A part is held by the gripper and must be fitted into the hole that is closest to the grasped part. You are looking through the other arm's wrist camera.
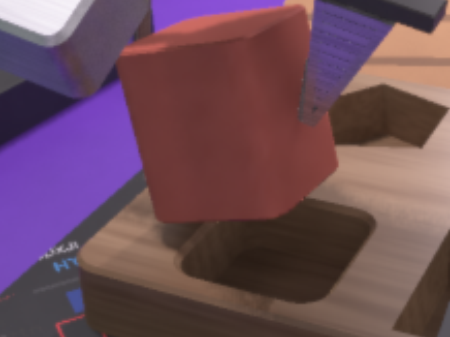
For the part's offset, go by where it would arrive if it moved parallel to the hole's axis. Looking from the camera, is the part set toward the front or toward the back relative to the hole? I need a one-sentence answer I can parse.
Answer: It is set toward the back.

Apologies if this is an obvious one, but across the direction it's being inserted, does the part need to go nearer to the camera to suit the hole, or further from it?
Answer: nearer

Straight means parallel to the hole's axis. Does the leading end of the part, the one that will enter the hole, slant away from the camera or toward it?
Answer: toward

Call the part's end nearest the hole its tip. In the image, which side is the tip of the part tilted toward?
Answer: Right

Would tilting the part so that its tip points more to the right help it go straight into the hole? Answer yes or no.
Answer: no

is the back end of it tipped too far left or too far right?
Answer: left

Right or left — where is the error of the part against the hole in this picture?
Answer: Left
